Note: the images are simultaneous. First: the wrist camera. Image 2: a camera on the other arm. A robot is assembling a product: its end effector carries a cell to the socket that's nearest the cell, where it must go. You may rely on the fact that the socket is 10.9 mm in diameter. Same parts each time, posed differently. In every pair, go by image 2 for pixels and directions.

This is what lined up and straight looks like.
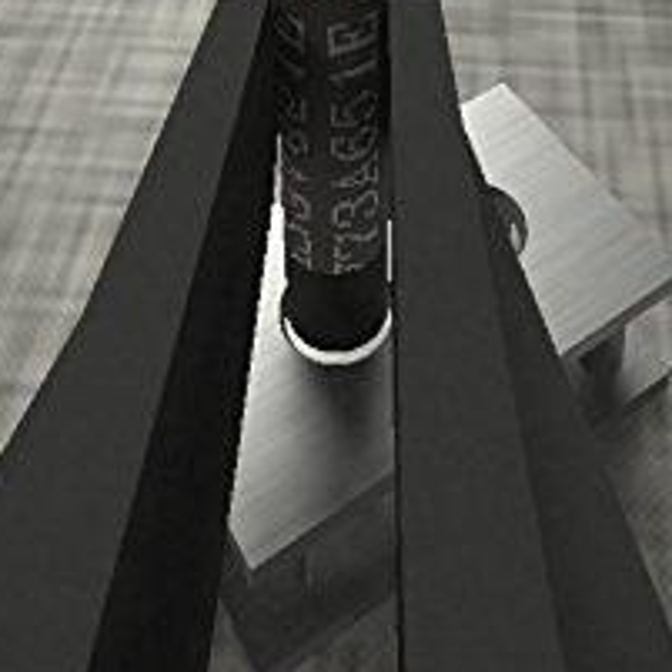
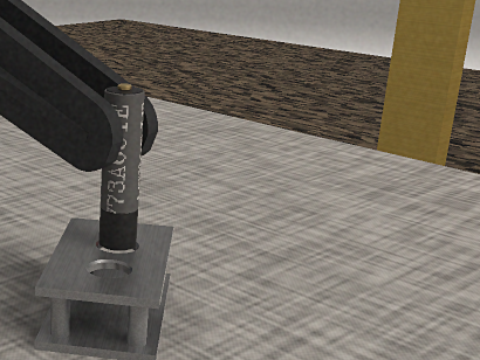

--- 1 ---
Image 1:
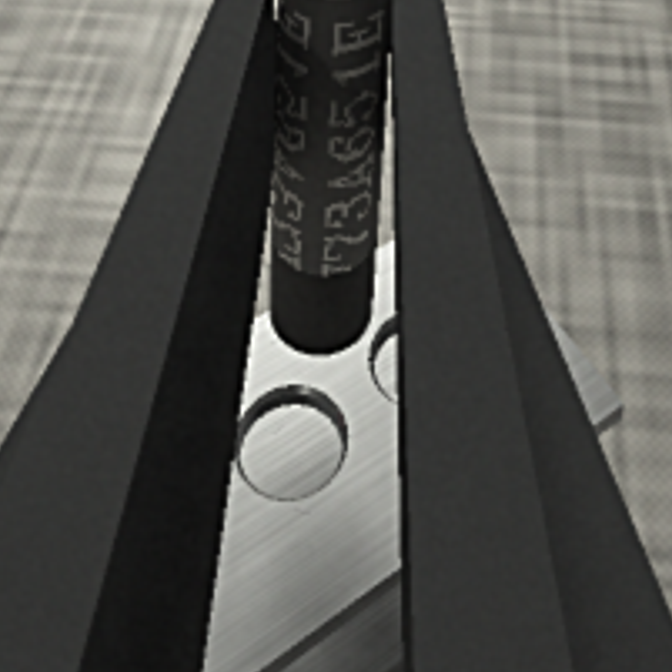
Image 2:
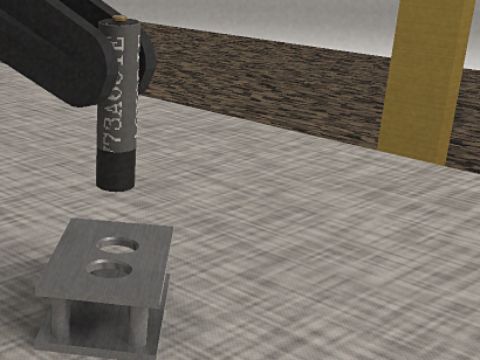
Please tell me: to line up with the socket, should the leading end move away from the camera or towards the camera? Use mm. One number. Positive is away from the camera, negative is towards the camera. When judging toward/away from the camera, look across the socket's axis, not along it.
3.0
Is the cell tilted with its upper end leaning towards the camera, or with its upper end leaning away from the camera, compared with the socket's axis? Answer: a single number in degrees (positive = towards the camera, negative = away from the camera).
2
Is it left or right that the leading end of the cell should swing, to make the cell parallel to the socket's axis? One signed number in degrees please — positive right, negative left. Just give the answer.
-1
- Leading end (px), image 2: (115, 185)
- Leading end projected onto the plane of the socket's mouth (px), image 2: (112, 248)

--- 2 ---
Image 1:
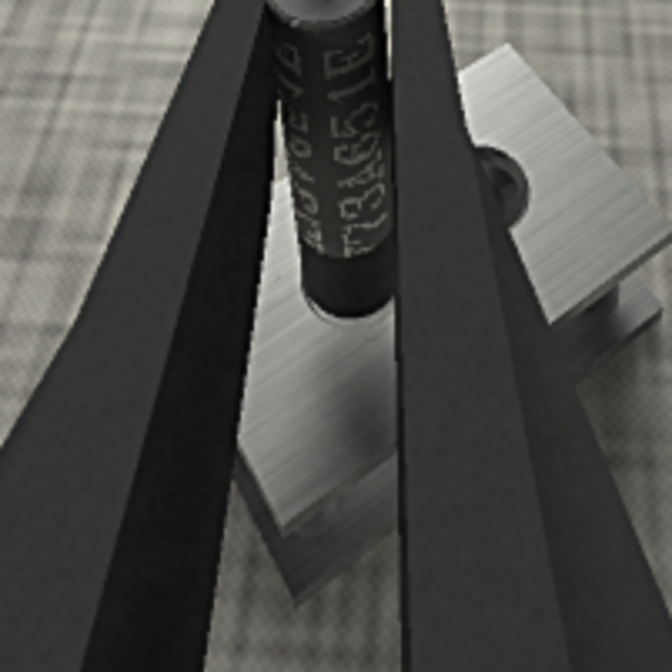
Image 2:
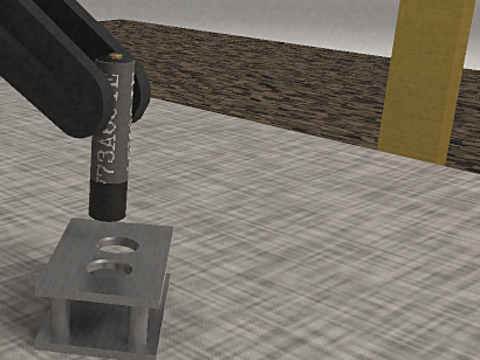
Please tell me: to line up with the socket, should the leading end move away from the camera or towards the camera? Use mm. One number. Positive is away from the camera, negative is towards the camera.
-2.5
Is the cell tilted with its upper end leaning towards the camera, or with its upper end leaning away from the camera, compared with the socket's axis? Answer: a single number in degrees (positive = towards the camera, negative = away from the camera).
-1
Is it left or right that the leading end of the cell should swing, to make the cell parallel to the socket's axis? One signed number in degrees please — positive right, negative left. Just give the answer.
1
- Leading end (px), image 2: (106, 216)
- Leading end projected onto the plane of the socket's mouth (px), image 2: (105, 241)
